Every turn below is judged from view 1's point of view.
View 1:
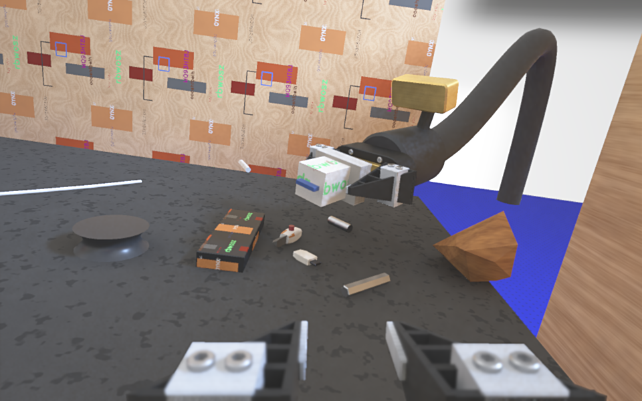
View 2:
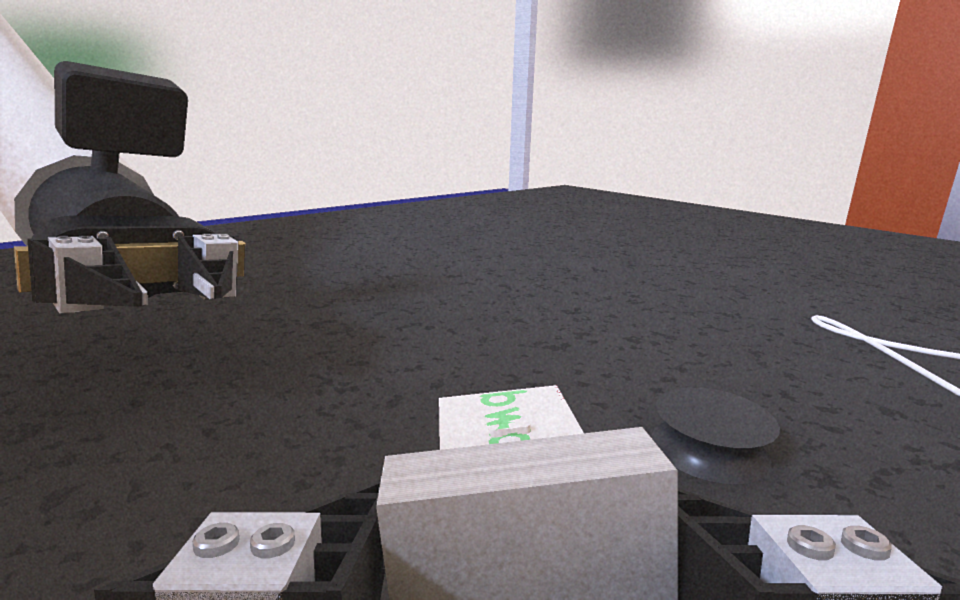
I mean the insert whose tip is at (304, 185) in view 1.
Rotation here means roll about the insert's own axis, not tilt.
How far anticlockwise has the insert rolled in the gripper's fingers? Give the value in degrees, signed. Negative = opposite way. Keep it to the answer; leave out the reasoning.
-5
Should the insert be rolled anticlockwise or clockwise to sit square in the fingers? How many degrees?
anticlockwise, 5°
